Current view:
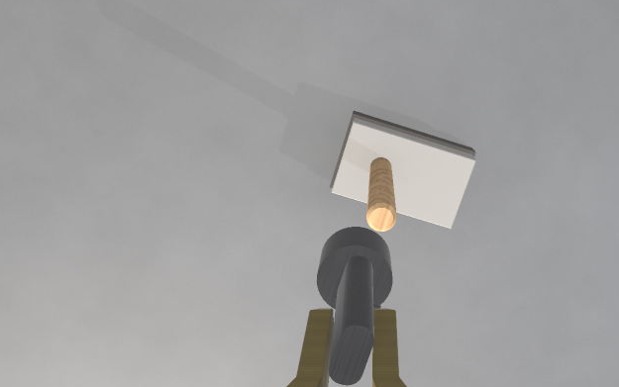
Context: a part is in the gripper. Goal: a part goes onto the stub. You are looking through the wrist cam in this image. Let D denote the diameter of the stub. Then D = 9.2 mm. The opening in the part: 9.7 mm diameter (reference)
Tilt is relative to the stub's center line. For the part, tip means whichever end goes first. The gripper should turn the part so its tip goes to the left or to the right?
So the tip goes to the right.
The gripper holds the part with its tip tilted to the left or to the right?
The tip is tilted to the left.
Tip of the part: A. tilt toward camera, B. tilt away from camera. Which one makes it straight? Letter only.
B
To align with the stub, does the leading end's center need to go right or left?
right
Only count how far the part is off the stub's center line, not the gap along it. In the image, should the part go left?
No
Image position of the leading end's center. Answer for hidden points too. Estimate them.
(355,258)
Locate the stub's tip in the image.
(381,218)
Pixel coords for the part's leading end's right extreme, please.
(390,259)
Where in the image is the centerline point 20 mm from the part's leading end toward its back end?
(353,303)
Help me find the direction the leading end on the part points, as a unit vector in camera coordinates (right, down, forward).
[-0.02, -0.24, 0.97]
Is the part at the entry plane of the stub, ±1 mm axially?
no
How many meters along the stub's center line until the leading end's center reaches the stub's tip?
0.0279 m
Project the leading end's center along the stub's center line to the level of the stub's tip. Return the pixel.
(360,218)
